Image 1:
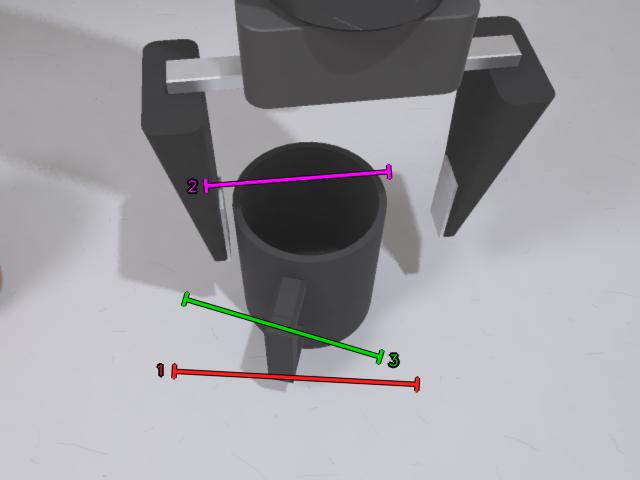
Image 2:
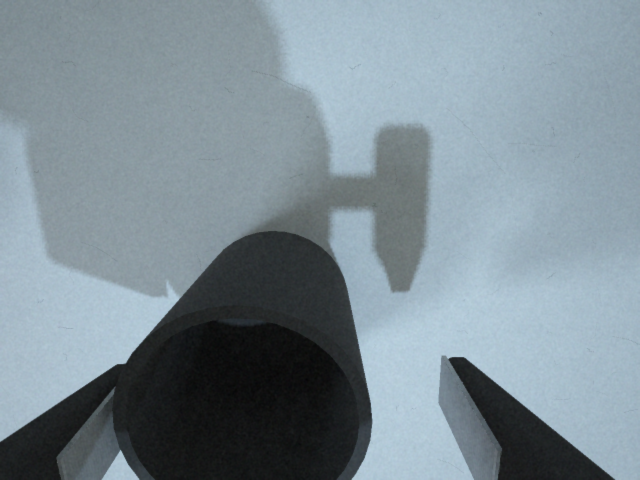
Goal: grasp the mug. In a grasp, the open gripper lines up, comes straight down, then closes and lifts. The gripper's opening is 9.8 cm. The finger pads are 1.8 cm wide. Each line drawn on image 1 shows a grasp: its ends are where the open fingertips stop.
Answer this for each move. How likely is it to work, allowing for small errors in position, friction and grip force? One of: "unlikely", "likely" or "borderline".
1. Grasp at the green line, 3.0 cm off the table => likely
